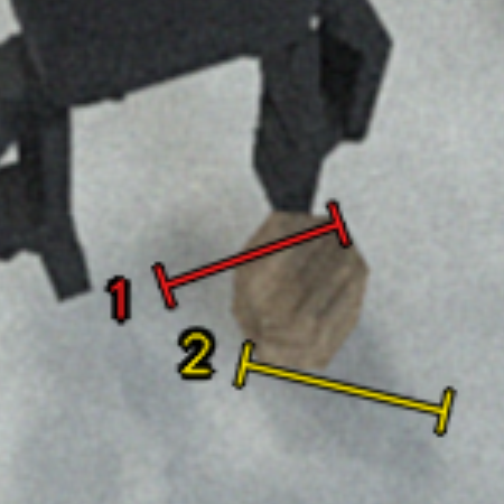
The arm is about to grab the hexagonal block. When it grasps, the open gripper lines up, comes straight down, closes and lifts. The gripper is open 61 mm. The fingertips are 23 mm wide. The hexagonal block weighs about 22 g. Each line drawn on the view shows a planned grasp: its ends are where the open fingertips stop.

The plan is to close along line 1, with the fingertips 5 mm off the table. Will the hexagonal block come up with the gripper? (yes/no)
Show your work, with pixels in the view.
Open fingertips: (164, 286) and (338, 224)
Way in: clear.
The fingers overlap it by 31 mm from their tips.
They meet a corner or a slope.
That's too steep for friction to hold.
Answer: no
